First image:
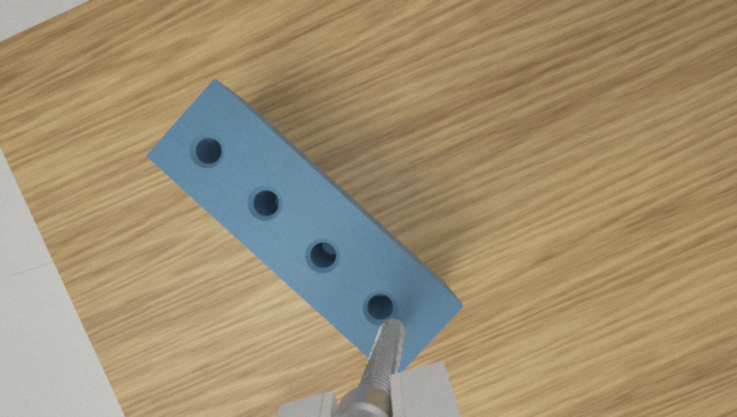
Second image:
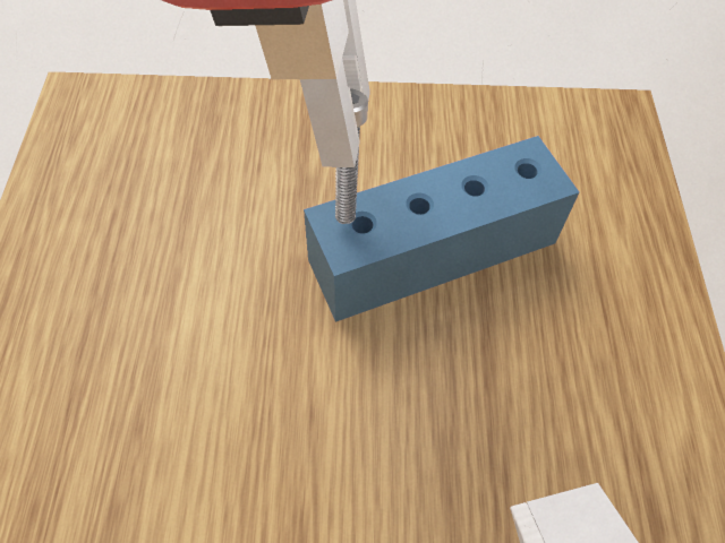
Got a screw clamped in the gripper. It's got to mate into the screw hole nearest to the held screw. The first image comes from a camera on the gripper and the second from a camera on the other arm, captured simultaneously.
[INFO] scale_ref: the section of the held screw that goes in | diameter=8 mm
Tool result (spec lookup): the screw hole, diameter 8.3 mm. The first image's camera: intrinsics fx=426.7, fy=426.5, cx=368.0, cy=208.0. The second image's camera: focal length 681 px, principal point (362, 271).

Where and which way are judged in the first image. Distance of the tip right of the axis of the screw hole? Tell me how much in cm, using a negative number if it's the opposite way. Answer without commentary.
0.33
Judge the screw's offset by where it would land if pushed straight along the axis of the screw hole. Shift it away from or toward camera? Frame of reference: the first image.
Toward
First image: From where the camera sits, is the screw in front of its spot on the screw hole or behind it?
behind
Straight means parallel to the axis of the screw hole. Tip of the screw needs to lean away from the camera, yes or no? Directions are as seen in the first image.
Yes
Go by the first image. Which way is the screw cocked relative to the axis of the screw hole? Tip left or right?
right
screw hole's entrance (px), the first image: (380, 308)
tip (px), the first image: (393, 330)
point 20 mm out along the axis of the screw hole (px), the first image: (381, 328)
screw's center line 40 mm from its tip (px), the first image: (373, 398)
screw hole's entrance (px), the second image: (362, 222)
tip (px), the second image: (345, 217)
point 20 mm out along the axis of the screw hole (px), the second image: (363, 190)
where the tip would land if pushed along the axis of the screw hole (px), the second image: (345, 224)
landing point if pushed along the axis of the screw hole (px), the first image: (392, 325)
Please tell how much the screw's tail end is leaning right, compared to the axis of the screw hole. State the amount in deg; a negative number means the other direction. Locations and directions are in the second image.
1.2
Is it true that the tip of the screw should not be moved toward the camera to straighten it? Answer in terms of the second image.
Yes
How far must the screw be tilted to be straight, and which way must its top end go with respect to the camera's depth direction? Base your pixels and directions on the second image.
8.8 degrees, top end toward the camera
